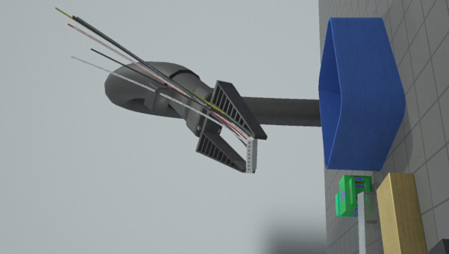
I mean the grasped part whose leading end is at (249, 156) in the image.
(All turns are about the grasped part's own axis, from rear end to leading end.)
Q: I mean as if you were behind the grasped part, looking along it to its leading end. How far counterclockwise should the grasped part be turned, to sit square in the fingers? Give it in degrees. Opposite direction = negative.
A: +17
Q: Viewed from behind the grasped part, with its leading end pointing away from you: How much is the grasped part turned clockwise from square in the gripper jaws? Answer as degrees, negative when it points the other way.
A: +17
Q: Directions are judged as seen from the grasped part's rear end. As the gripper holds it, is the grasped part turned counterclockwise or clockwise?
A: clockwise
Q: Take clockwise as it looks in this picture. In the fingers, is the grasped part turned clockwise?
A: no
